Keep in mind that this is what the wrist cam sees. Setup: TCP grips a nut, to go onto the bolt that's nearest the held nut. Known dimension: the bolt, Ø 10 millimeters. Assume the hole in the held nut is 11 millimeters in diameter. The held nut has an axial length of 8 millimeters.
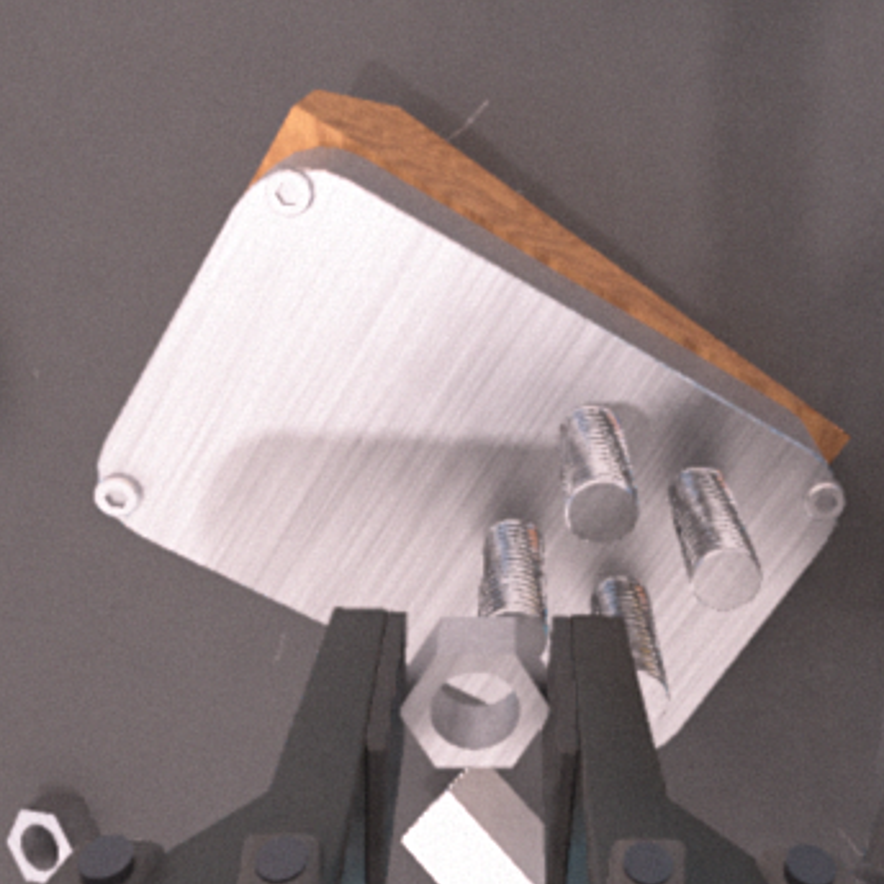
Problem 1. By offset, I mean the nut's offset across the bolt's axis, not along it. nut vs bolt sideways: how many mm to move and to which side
5 mm, right
